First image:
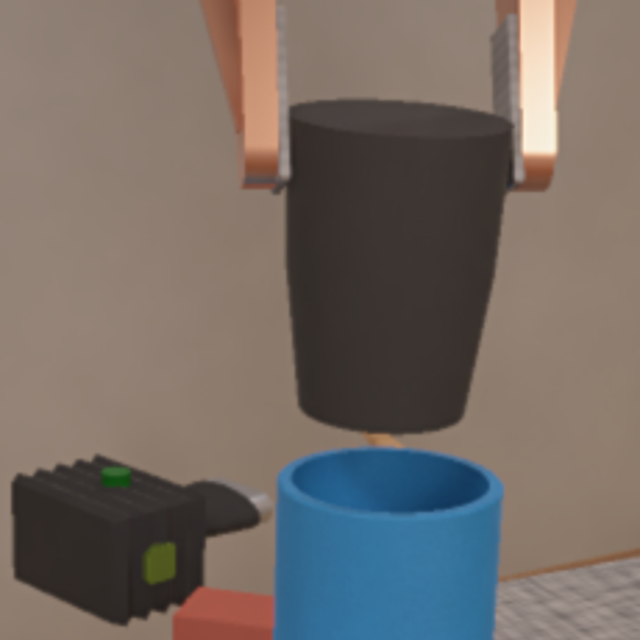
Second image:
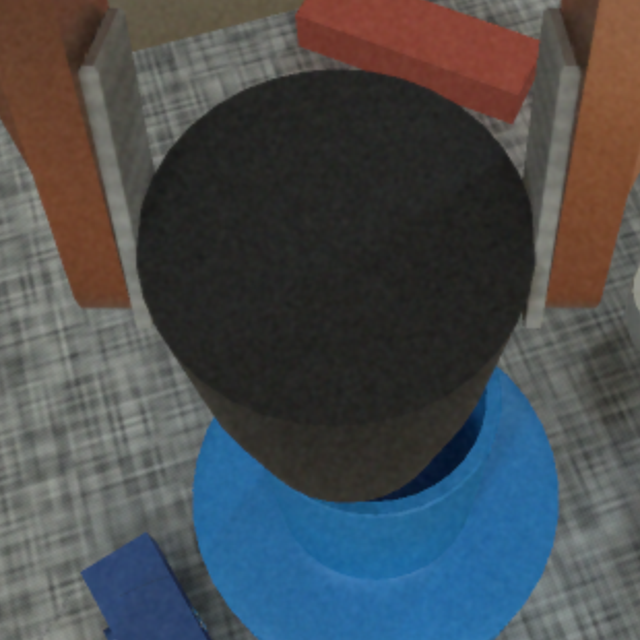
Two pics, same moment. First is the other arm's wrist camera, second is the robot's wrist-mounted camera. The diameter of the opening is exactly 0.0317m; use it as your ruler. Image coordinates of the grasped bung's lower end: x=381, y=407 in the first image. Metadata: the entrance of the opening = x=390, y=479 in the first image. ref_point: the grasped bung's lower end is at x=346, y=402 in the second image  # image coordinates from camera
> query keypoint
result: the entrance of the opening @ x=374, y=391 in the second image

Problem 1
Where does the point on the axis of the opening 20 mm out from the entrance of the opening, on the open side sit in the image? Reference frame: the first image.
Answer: x=395, y=357

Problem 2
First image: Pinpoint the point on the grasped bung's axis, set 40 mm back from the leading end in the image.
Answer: x=398, y=144

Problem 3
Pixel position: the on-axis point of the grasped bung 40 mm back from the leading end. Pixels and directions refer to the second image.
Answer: x=337, y=256

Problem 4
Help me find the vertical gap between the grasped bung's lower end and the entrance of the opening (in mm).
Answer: 14.0 mm

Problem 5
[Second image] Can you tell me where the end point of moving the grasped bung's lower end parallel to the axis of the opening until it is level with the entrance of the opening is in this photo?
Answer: x=349, y=437

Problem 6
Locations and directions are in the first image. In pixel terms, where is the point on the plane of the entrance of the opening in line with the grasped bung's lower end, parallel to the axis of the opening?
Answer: x=377, y=494

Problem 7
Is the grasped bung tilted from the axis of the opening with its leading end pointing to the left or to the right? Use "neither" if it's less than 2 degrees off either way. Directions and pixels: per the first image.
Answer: neither

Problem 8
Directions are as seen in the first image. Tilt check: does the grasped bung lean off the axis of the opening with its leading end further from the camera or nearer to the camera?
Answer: further

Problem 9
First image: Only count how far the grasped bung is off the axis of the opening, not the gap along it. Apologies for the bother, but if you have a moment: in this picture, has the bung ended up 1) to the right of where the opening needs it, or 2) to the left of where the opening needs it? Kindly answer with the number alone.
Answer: 2

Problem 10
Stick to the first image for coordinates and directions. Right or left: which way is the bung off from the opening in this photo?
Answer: It's off to the left.

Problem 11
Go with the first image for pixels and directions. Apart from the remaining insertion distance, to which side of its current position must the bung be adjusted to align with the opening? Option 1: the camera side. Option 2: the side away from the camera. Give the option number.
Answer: 2

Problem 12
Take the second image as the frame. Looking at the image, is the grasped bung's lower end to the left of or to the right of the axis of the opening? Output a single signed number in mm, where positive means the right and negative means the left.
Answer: -3.7
